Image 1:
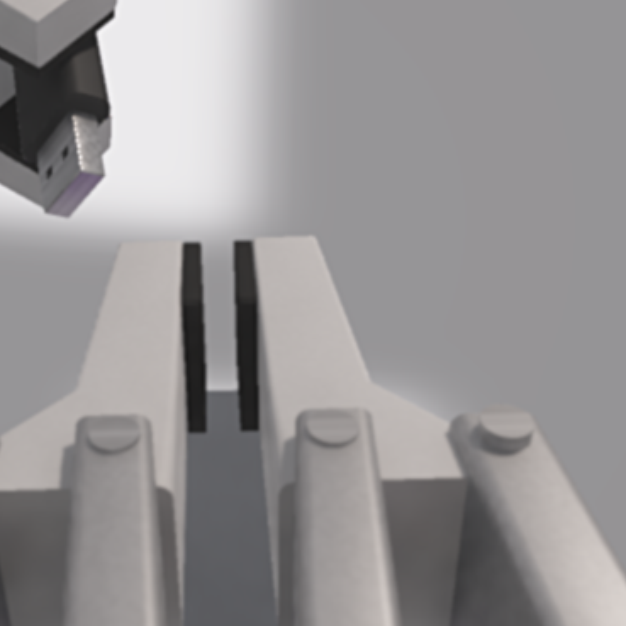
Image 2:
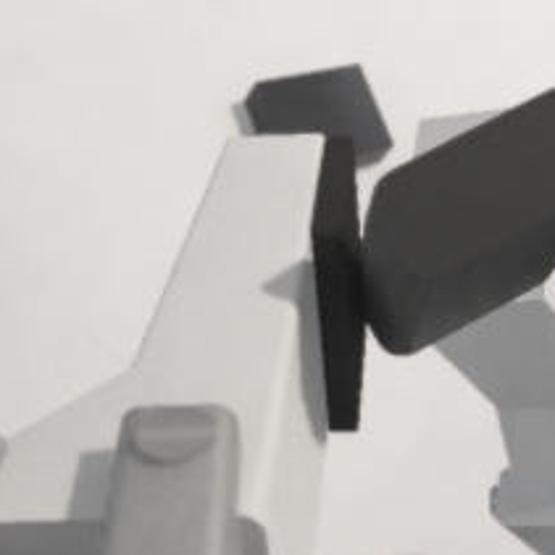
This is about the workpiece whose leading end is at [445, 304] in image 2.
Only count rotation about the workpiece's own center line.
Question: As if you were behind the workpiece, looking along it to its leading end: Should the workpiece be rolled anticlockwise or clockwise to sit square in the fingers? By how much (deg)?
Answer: Clockwise, 28 degrees
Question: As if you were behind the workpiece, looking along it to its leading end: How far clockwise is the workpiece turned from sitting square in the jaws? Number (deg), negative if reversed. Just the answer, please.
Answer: -28
